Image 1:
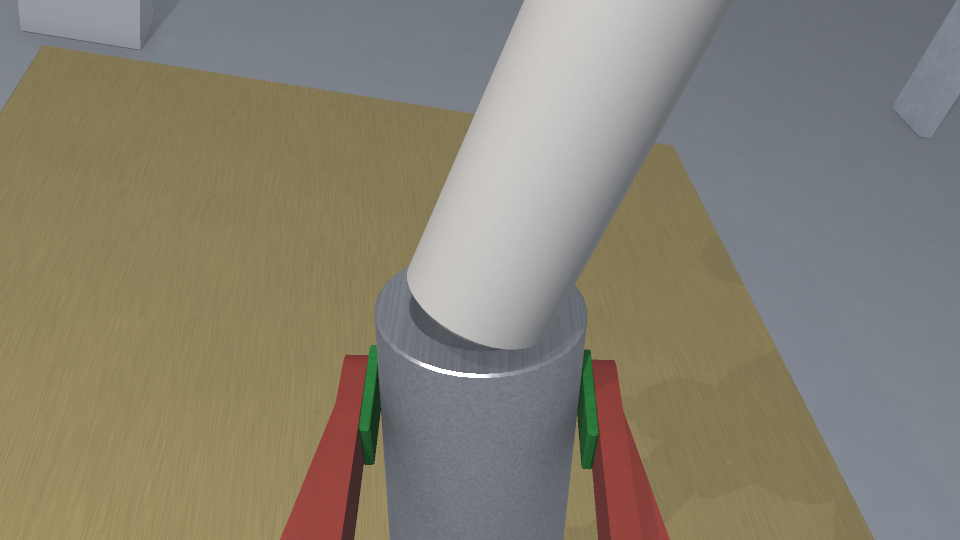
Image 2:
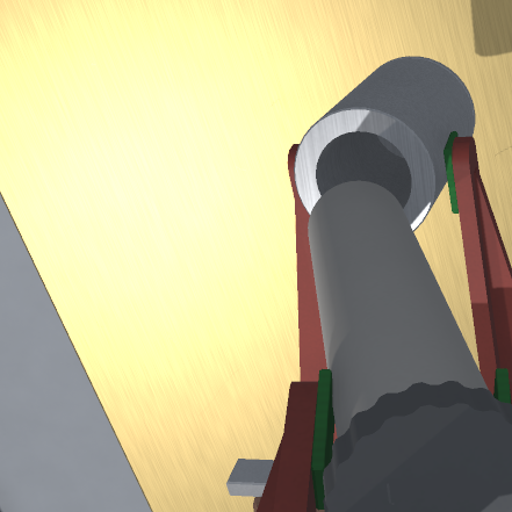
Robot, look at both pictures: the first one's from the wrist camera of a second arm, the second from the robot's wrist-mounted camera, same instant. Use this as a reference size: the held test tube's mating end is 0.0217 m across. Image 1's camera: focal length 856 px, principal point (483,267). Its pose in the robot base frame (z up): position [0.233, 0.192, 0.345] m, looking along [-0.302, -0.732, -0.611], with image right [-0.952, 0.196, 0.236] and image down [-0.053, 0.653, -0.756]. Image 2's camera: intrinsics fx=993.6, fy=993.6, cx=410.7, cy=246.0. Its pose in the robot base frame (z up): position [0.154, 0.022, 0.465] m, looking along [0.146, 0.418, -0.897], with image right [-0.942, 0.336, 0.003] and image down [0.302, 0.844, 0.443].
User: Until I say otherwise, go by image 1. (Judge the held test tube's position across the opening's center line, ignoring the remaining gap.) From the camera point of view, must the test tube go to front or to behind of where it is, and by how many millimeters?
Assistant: To behind, 8.7 mm
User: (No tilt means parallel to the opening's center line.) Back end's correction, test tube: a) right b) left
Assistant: b
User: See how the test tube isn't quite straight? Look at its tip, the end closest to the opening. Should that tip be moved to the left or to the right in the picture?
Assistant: Right
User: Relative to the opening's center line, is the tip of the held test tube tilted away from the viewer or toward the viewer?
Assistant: toward
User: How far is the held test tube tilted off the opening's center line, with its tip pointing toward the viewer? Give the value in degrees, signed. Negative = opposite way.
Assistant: 2
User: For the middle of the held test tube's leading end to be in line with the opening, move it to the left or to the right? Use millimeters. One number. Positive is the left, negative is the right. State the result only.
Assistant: -0.7
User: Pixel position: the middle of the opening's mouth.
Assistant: (481,305)
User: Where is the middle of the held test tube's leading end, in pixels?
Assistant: (476,302)
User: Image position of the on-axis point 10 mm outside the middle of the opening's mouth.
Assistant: (482,251)
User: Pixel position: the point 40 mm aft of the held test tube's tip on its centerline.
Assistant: (603,46)
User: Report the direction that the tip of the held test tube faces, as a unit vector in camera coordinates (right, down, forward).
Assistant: [-0.38, 0.78, 0.49]
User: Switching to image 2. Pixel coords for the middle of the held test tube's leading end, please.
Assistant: (357,227)
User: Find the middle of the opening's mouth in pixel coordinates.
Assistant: (363,179)
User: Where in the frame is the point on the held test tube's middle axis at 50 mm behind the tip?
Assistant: (382,312)
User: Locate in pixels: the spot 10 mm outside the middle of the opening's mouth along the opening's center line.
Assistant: (350,194)
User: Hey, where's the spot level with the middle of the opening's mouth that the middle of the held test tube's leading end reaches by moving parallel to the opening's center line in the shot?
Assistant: (365,215)
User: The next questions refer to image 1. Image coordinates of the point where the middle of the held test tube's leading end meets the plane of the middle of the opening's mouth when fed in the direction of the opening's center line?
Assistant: (476,340)
